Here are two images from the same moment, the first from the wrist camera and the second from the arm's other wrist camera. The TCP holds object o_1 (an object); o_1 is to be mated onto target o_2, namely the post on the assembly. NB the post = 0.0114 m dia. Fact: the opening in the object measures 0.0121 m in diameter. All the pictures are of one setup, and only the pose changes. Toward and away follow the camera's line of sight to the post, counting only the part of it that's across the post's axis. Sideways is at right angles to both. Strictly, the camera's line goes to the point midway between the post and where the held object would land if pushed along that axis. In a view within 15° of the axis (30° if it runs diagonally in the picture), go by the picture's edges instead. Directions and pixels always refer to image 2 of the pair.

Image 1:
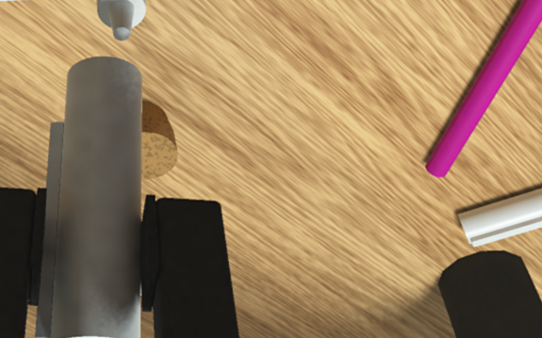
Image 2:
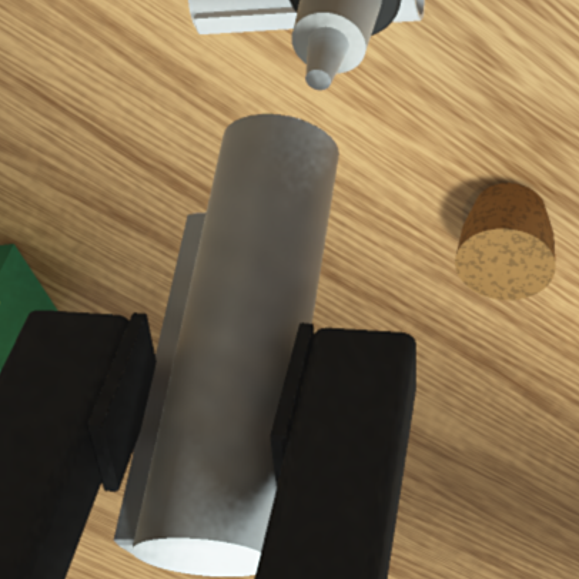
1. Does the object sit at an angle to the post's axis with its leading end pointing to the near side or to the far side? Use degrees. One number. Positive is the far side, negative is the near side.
-16
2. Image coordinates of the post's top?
[318, 80]
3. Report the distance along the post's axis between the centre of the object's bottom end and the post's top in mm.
10 mm

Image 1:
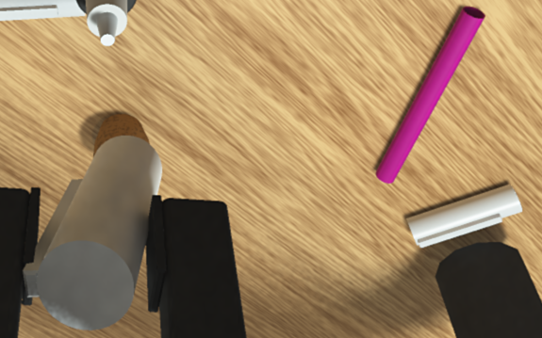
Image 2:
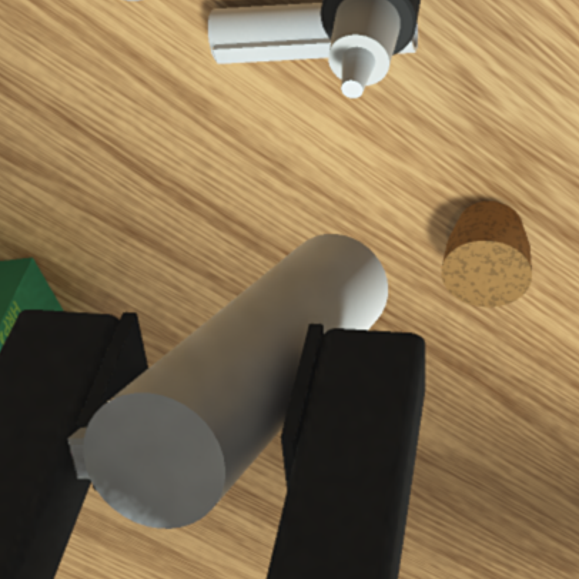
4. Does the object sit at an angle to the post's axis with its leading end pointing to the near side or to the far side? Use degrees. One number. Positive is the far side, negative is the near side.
21
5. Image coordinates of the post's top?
[352, 89]
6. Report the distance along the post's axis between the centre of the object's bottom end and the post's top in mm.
44 mm

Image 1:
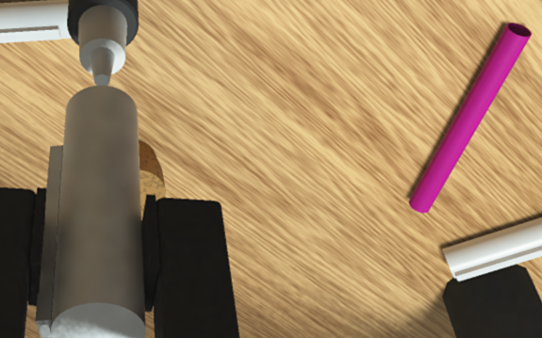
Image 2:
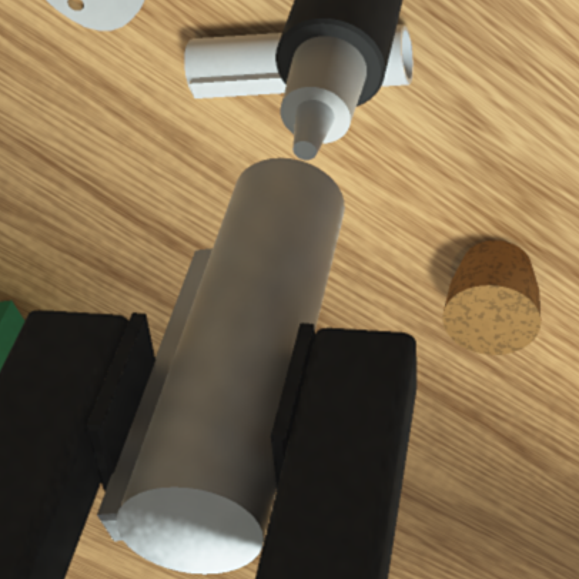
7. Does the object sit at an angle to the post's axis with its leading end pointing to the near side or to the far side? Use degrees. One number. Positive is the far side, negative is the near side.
0
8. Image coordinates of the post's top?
[304, 150]
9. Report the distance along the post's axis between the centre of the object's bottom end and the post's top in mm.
11 mm

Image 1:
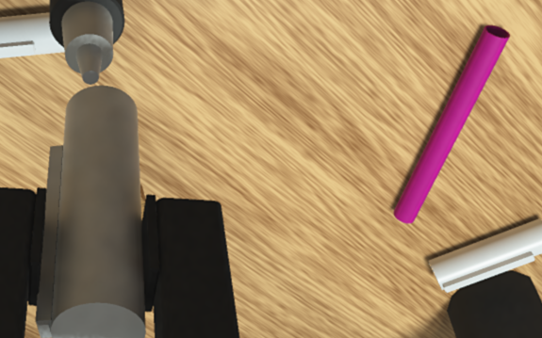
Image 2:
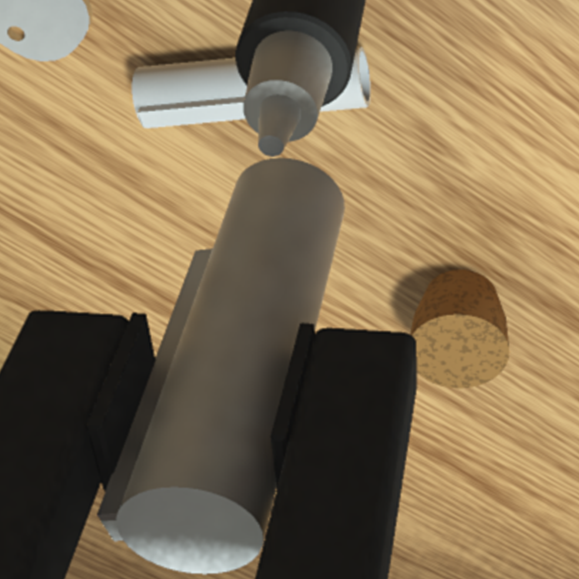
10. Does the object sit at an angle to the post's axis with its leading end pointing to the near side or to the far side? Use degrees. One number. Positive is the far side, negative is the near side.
-4
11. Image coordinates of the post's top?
[271, 146]
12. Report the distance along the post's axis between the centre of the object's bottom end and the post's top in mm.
3 mm

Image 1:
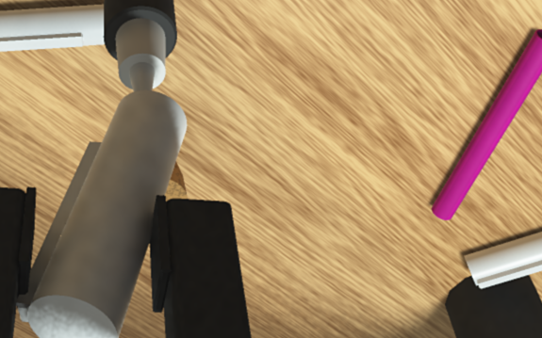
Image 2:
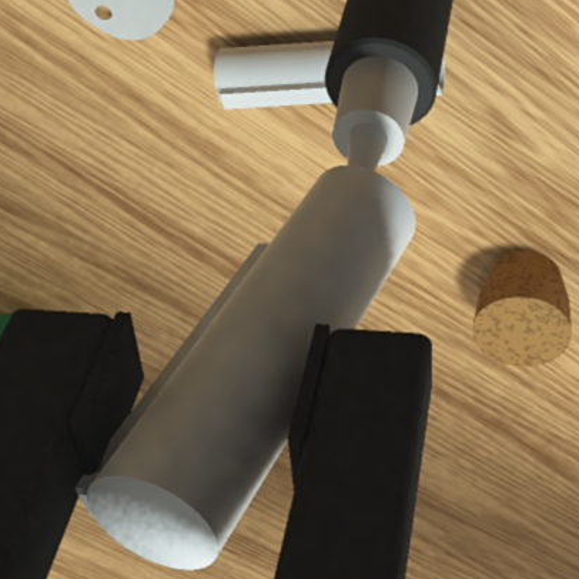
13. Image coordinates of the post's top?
[359, 175]
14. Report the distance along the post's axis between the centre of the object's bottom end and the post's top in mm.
6 mm
